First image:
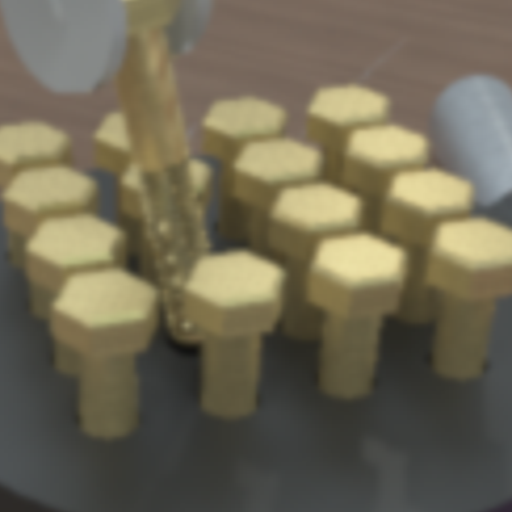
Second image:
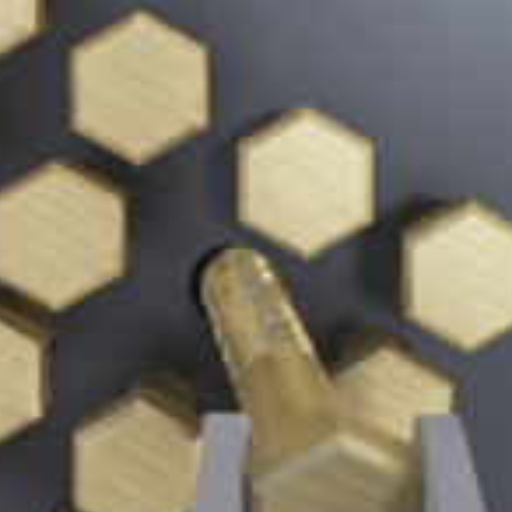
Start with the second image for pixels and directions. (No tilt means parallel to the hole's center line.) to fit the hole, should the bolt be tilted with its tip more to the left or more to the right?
right
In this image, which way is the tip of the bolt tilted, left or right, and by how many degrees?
Left, 10 degrees
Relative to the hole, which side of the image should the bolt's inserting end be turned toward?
Right
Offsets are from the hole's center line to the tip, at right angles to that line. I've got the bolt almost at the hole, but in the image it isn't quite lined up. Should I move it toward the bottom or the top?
bottom
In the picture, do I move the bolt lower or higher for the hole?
Move it lower in the picture.
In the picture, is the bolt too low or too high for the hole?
It's too high in the picture.
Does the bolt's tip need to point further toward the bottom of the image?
Yes
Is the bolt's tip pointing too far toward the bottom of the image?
No
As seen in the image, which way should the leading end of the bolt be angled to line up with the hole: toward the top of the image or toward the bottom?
bottom
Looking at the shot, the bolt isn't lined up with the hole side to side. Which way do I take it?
Left
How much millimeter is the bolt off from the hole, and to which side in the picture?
1.0 mm to the right
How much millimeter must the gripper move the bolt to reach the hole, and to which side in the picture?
1.0 mm to the left
